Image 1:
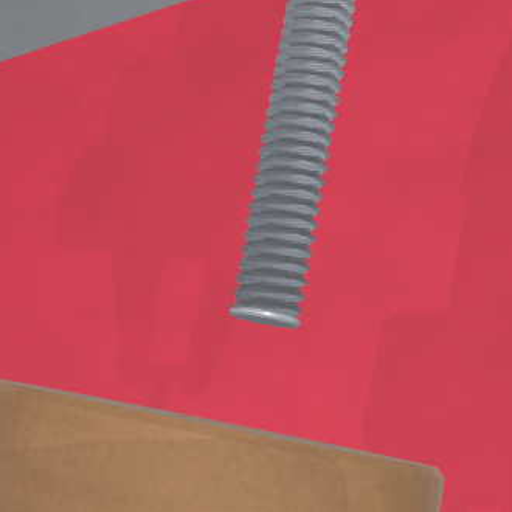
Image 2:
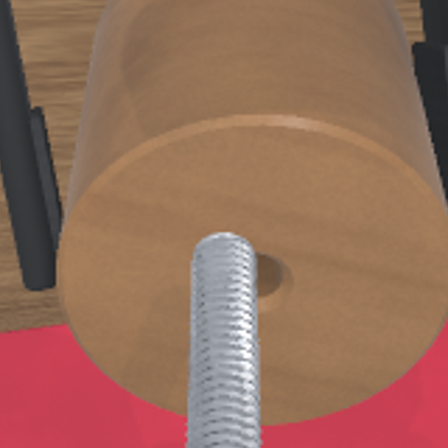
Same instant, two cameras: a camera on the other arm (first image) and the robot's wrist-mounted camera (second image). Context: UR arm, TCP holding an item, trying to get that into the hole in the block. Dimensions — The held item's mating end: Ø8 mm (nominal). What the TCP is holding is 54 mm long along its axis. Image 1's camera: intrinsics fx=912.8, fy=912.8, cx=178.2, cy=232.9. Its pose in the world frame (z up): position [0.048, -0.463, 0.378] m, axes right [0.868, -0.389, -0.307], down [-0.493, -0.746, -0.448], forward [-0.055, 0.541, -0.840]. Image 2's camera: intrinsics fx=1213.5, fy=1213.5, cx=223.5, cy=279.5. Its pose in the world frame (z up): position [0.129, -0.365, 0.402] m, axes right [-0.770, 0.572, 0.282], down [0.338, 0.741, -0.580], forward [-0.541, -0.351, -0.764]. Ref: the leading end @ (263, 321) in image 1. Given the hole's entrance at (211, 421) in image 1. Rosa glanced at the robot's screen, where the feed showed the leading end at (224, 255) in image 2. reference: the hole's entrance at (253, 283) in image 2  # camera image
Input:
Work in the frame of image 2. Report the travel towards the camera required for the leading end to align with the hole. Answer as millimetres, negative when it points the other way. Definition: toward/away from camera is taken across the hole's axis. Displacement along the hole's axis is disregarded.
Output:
-14.2
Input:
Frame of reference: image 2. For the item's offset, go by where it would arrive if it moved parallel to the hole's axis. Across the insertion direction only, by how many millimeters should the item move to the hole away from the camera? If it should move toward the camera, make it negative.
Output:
+14.2 mm
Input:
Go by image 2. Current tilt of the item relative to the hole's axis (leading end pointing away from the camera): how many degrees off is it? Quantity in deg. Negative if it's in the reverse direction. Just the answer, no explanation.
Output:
0
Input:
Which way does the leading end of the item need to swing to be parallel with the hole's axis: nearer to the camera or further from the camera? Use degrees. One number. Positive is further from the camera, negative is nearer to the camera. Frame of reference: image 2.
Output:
0
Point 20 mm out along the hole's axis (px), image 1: (241, 261)
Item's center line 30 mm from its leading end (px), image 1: (310, 62)
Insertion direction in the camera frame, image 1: [-0.19, 0.96, -0.18]
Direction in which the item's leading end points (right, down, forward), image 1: [-0.19, 0.96, -0.18]
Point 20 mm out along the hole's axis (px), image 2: (256, 383)
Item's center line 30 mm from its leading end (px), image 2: (224, 432)
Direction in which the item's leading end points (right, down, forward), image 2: [0.00, -0.64, 0.77]
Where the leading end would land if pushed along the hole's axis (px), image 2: (224, 200)
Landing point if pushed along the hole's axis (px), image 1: (244, 430)
